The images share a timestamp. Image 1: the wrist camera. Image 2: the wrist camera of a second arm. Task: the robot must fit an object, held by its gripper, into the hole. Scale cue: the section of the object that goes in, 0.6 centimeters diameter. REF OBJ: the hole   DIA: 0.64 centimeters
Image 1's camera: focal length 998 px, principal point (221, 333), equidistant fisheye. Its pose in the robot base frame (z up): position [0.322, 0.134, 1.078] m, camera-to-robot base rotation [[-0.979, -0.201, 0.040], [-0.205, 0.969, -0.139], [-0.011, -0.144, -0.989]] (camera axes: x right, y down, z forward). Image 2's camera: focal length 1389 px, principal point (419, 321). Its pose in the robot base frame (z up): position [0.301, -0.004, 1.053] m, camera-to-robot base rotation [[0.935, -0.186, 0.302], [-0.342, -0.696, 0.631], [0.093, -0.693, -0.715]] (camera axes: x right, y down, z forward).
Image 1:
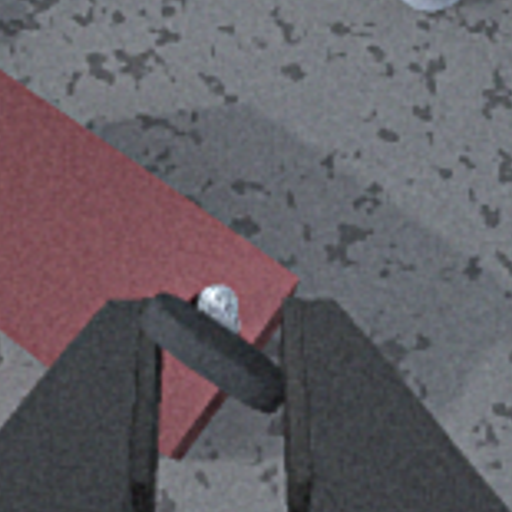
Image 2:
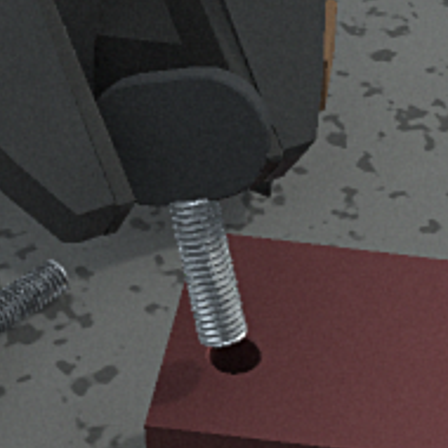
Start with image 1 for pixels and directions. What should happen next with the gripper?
Tilt the object's top 24° up in the image, pivoting on its leading end. Move the object 1.8 mm left and 0.7 mm down in the image. Then guide it straight in.
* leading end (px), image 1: (218, 303)
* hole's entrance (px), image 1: (206, 312)
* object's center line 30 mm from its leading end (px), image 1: (217, 362)
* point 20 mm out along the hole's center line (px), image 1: (203, 288)
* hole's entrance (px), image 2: (234, 353)
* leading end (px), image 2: (223, 336)
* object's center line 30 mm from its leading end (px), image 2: (170, 99)
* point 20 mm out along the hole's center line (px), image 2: (234, 235)
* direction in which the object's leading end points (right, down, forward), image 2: [0.14, 0.89, 0.43]
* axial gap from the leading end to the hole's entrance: 4.6 mm
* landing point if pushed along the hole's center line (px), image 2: (223, 362)
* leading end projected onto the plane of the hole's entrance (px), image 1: (218, 308)

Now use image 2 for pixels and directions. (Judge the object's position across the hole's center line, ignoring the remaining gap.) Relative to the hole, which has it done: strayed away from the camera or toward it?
toward

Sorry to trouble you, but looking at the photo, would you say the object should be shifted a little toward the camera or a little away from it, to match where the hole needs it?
away
